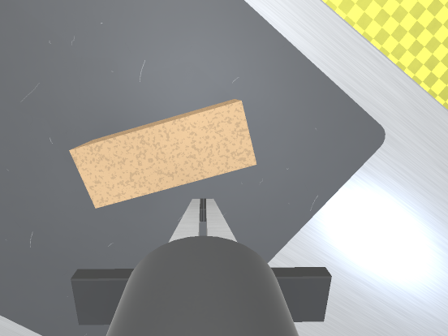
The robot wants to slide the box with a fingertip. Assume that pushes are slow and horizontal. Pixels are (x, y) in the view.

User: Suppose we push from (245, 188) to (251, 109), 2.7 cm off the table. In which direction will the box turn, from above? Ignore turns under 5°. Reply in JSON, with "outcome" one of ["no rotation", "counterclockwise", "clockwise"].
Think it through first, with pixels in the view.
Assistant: In the view, it goes mostly up.
The center of mass is at (168, 151).
The push's line passes right of the center of mass.
Pushing up, right of the center of mass, turns it counterclockwise.
Answer: {"outcome": "counterclockwise"}
